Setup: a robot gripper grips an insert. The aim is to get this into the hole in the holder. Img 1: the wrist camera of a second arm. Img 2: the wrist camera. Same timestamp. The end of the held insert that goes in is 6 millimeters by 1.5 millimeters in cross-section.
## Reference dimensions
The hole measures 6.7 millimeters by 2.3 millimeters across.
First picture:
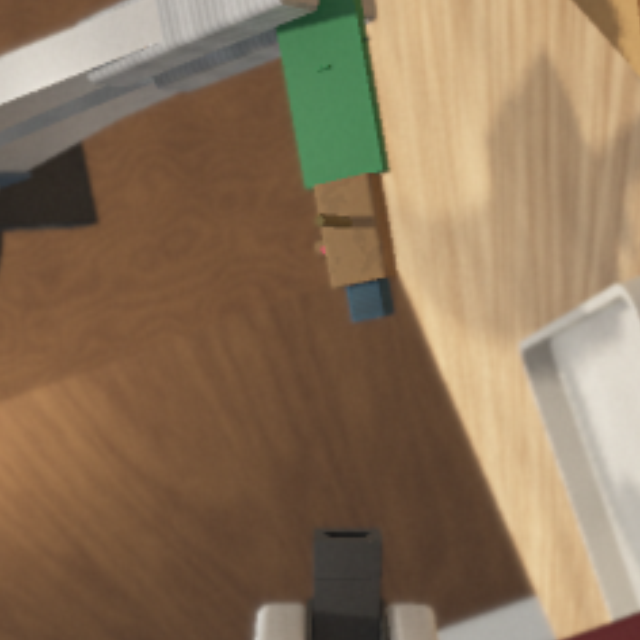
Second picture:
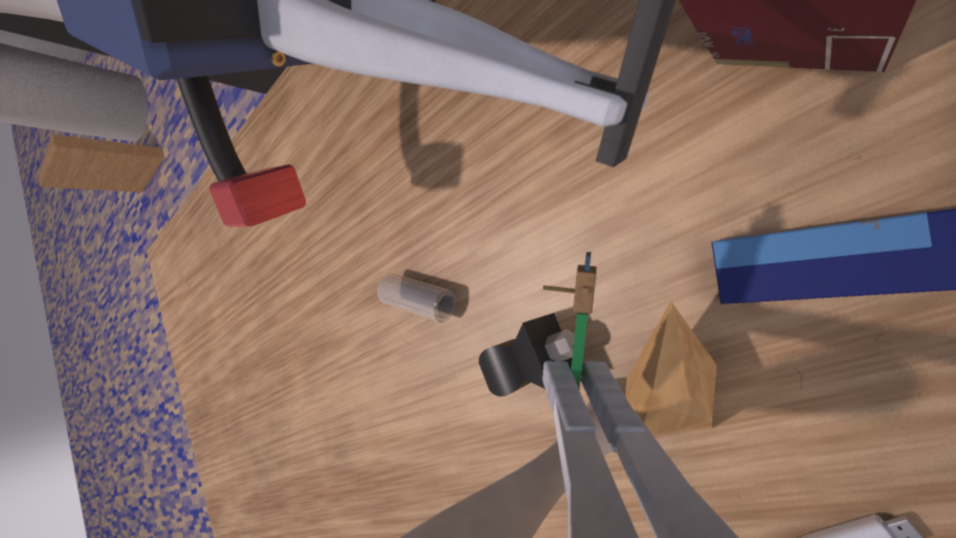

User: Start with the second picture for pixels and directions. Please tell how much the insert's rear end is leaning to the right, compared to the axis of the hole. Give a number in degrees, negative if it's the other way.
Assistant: 10
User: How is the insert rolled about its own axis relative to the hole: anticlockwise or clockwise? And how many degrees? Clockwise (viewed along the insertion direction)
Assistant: Clockwise, 20°
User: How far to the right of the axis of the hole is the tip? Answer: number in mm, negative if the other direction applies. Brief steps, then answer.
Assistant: Tip at (588, 253), hole at (611, 159)
Gap along the axis ≈ 30.0 mm
Pushed straight in, it lands at (617, 158)
Its miss has a component of 5.1 px to the right
Scale that way ≈ 3.96 px/mm
Offset = 5.1 / 3.96 = 1.3 mm
So: 1.3
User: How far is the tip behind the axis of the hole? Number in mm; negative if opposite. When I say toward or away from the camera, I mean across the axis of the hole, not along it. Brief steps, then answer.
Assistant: The second picture: tip at (588, 253), hole at (611, 159)
The first picture: tip at (371, 318), hole at (347, 534)
Let g be the gap along the axis, d the offset away from the second picture's camera, and s the offset to the right in the second picture
s ≈ 1.3 mm
In the second picture it looks 27.7 mm out along the axis: 0.95 g - 0.32 d = 27.7
In the first picture it looks 2.7 mm across the axis (right is positive): 0.97 d + 0.25 s = 2.7
Solving: g = 30.0 mm, d = 2.4 mm
So: 2.4
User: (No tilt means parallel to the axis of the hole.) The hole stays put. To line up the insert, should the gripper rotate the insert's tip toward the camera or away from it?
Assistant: Rotate the tip 14° toward the camera.
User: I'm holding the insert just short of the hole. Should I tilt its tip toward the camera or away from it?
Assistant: Toward the camera.
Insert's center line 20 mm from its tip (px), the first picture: (344, 160)
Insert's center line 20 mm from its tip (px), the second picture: (582, 315)
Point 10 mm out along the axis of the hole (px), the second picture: (601, 195)
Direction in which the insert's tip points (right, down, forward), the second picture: [0.03, -0.95, -0.30]
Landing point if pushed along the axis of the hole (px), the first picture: (366, 533)
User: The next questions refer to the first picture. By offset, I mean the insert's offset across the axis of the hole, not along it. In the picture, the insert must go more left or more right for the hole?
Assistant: More left
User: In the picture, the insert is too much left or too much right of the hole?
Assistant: Too much right
